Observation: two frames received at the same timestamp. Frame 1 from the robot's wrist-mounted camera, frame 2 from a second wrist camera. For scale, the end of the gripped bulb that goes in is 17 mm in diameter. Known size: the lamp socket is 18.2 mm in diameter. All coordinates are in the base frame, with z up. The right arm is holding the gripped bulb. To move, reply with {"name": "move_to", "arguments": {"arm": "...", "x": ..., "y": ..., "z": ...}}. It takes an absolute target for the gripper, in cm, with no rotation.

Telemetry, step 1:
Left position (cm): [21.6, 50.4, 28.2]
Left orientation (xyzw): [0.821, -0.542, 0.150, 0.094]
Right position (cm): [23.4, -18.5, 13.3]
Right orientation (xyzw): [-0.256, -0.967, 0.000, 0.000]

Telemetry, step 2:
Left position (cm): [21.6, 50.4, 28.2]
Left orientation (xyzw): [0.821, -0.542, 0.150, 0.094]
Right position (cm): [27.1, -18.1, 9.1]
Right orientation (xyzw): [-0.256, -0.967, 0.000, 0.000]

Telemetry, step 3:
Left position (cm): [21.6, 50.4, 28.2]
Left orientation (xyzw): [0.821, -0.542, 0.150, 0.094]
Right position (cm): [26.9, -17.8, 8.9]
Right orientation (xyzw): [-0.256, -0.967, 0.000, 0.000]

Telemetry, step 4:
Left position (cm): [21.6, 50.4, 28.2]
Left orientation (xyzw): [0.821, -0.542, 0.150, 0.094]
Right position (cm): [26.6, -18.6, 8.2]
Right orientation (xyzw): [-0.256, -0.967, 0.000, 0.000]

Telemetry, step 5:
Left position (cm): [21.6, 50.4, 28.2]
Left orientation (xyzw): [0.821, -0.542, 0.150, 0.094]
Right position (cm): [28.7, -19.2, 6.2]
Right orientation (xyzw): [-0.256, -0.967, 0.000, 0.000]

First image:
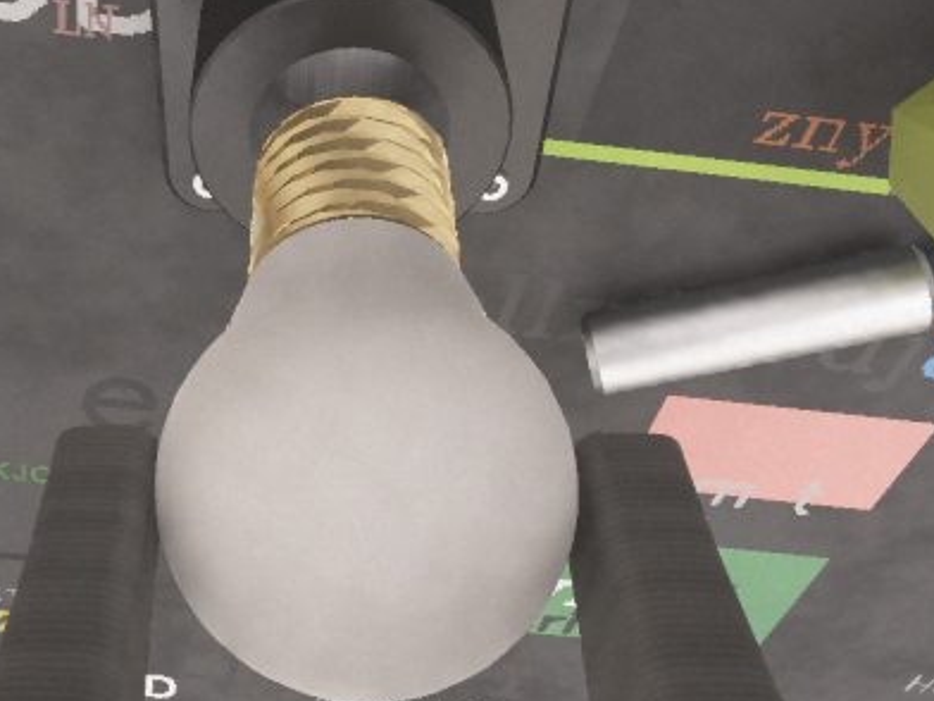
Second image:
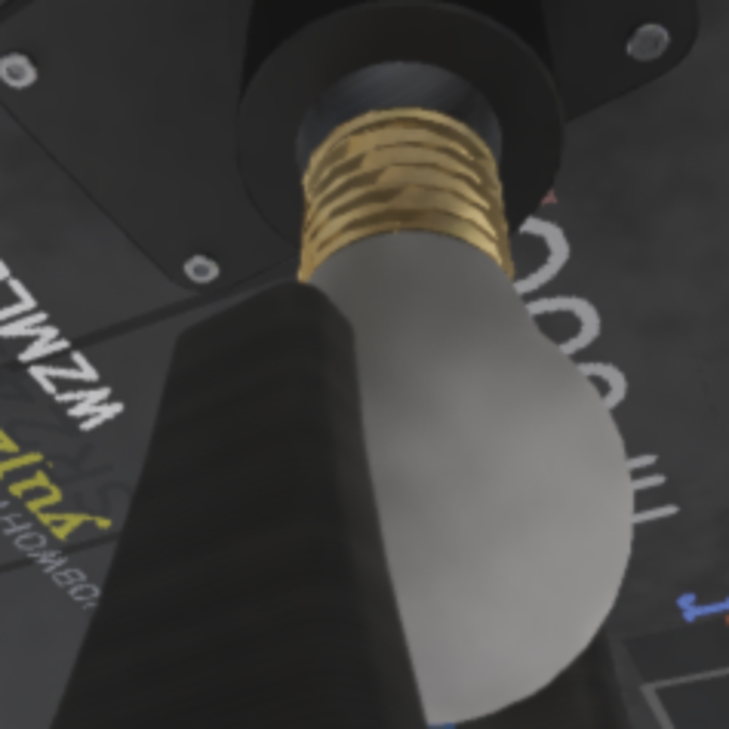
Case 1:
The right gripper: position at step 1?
[23.4, -18.5, 13.3]
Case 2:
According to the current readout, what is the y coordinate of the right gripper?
-19.2 cm
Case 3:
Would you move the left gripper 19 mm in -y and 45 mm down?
{"name": "move_to", "arguments": {"arm": "left", "x": 21.6, "y": 48.5, "z": 23.7}}
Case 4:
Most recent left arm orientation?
[0.821, -0.542, 0.150, 0.094]
